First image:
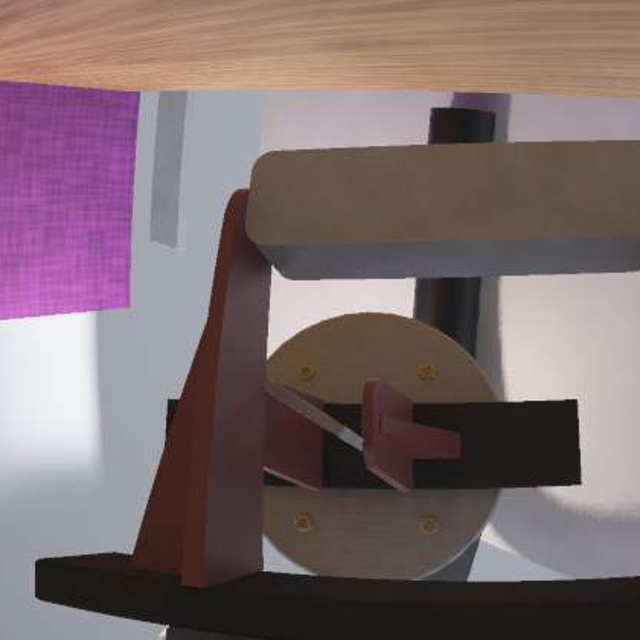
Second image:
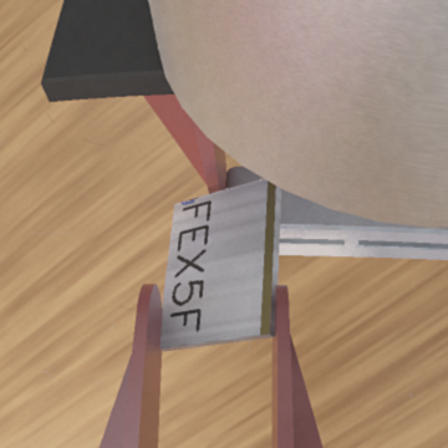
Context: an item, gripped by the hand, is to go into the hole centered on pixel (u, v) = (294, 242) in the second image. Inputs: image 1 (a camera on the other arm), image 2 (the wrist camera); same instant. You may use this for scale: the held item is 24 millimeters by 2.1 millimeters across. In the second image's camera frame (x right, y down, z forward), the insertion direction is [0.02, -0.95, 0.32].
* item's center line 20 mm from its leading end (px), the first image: (305, 409)
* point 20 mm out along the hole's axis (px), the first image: (393, 276)
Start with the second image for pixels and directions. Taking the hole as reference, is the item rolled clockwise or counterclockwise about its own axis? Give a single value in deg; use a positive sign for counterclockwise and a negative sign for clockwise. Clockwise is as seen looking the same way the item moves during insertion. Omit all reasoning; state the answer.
+30.5
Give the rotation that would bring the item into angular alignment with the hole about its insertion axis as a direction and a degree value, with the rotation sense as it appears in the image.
clockwise 30.5 deg
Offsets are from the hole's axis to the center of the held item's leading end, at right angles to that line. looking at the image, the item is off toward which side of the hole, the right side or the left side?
the left side
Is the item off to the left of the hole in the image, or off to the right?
It's off to the left.
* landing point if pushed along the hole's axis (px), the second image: (226, 183)
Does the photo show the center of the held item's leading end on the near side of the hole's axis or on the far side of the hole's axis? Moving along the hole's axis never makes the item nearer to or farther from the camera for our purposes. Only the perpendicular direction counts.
near side
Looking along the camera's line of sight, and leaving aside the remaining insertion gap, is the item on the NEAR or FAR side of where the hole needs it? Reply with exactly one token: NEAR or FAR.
NEAR
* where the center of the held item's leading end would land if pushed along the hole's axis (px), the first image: (275, 390)
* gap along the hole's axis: 0.0020 m
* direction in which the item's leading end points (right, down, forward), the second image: [0.06, -0.94, 0.33]
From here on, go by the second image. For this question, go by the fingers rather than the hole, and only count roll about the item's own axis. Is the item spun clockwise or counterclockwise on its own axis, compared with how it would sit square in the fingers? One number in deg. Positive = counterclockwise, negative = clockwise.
+30.5
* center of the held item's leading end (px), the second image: (225, 191)
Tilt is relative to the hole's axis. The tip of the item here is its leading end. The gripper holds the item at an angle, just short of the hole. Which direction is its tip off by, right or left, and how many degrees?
Right, 2.5 degrees
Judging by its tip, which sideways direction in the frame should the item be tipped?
Left
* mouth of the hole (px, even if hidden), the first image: (376, 238)
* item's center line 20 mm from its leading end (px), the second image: (218, 282)
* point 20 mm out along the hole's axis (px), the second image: (295, 320)
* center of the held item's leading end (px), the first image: (279, 392)
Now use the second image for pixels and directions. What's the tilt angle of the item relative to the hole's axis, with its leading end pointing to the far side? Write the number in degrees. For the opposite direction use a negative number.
+0.3
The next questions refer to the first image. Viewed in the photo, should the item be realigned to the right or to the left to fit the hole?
Right
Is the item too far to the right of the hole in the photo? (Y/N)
N
